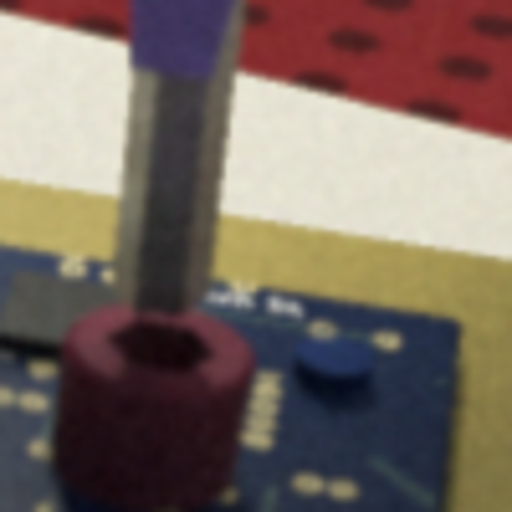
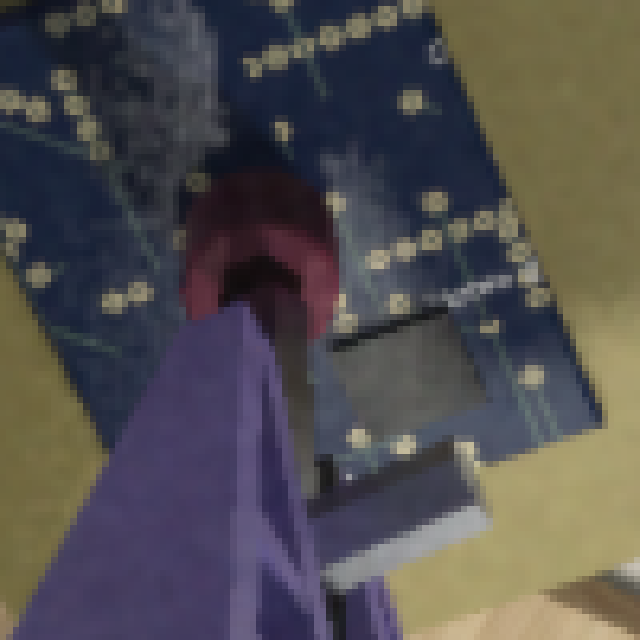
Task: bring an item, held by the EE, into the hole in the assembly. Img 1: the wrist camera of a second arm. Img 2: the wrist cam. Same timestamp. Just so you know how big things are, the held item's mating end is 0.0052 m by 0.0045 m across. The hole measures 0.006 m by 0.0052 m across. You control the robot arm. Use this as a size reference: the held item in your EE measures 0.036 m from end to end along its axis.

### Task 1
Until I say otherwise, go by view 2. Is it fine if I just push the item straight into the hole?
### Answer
Not yet. Tilt the item's tail end 7° away from the viewer, pivoting on its tip. Twist it 4° clockwise, as seen from its tail end. Shift the item 0.7 mm to the left. Then guide it straight in.
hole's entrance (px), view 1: (161, 345)
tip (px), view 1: (159, 294)
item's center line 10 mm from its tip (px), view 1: (177, 130)
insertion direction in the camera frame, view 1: [-0.06, 0.80, 0.60]
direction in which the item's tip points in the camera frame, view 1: [0.02, 0.73, 0.68]
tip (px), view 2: (271, 318)
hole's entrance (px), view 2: (260, 292)
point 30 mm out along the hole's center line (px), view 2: (262, 565)
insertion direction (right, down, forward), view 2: [0.02, -0.51, 0.86]
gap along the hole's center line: 2.7 mm
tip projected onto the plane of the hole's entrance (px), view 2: (271, 296)
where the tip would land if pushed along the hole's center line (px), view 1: (152, 339)
